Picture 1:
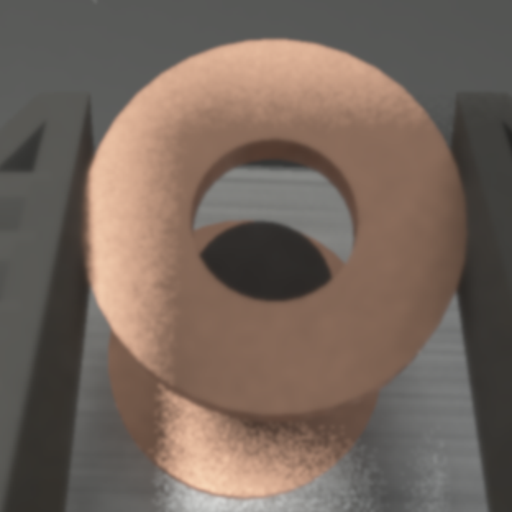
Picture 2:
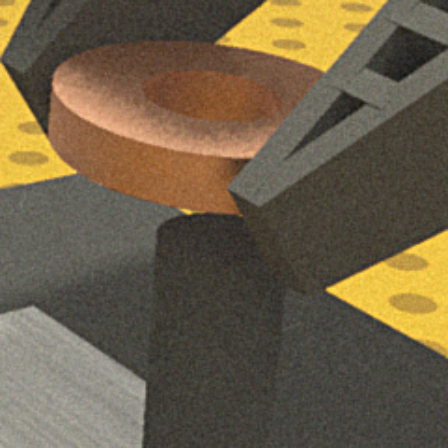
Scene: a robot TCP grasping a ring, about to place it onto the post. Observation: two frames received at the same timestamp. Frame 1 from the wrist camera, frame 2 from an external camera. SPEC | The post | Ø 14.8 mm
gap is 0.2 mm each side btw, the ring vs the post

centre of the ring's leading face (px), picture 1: (273, 235)
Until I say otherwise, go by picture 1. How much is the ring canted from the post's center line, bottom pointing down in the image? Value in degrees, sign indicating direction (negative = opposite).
-1
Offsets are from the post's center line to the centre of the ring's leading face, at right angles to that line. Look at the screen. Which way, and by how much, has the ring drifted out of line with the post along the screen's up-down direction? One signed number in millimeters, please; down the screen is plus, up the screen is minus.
-3.0 mm
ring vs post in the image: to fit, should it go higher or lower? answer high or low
low
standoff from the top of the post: 0.0109 m
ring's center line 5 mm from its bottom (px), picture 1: (274, 222)
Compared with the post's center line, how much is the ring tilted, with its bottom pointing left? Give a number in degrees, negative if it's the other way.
-3
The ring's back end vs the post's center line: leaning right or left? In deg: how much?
left, 3 degrees
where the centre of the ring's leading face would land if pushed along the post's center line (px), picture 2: (198, 241)
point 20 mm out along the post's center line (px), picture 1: (273, 243)
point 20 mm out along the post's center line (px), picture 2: (235, 68)
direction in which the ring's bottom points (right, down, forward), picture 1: [0.00, 0.32, 0.95]
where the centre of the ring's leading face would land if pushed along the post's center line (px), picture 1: (266, 262)
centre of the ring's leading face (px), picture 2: (205, 149)
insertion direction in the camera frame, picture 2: [-0.04, 0.96, 0.26]
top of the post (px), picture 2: (222, 238)
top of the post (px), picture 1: (261, 291)
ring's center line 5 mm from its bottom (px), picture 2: (210, 107)
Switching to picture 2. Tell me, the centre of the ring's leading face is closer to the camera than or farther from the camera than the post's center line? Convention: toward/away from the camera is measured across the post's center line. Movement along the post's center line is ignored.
closer
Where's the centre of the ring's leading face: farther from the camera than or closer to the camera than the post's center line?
closer
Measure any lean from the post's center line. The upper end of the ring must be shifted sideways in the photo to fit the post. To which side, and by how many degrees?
Left, 2°
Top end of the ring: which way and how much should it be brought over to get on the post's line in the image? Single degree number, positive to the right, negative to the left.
-2°
